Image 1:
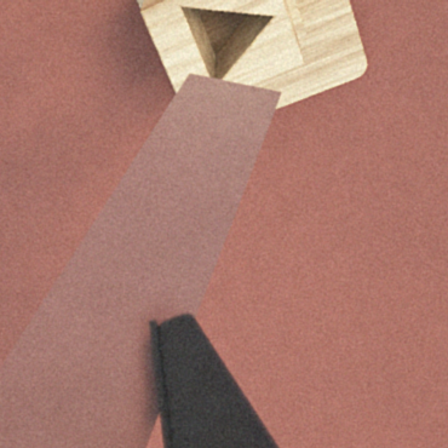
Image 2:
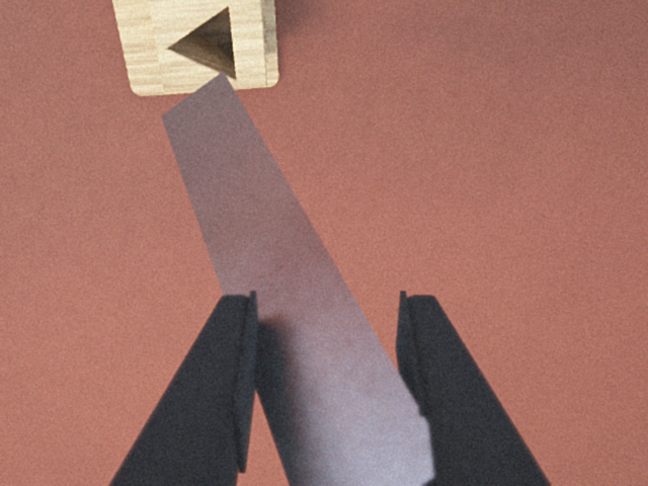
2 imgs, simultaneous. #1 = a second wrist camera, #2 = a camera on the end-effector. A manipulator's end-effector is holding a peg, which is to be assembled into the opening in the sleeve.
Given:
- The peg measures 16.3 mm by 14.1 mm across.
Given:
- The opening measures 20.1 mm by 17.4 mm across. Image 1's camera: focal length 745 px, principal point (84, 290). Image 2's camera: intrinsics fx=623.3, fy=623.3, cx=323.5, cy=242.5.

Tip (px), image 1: (230, 107)
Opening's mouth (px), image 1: (222, 38)
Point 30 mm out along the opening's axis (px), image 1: (222, 89)
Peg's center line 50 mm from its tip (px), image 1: (150, 268)
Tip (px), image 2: (205, 109)
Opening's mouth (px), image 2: (211, 46)
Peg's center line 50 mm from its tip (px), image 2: (270, 248)
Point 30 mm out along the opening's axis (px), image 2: (211, 90)
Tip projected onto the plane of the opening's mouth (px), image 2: (205, 46)
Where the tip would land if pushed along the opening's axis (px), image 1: (229, 35)
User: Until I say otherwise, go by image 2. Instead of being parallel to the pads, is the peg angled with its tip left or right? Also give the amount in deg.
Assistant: Left, 20°
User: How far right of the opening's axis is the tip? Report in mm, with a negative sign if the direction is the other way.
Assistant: -1
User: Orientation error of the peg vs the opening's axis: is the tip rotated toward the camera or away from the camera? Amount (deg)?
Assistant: Toward, 2°
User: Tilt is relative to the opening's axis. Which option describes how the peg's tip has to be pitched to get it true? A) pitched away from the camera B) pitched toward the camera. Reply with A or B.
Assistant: A
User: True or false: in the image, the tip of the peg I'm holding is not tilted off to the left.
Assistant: False
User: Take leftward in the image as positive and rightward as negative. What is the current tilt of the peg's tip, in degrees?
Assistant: 12°
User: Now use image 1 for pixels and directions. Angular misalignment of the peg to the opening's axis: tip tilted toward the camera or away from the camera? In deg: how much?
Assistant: Toward, 1°
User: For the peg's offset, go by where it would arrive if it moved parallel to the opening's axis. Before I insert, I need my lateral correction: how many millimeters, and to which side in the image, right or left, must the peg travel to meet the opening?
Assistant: 1 mm, left
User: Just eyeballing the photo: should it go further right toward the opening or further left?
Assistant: It should go further left.
